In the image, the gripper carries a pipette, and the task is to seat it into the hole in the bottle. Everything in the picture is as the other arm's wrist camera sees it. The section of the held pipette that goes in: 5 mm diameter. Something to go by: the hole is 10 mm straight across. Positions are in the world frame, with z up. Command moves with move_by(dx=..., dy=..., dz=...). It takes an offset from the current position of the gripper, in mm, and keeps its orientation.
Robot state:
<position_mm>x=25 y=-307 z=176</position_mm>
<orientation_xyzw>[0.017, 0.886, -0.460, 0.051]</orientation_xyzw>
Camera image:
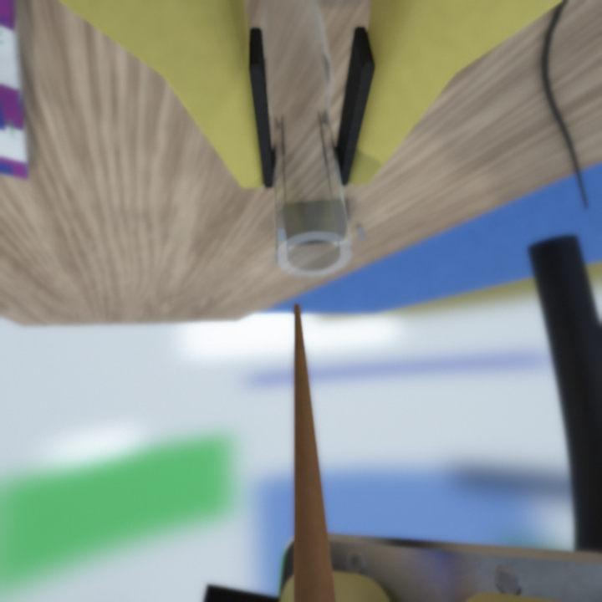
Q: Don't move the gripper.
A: move_by(dx=0, dy=0, dz=0)
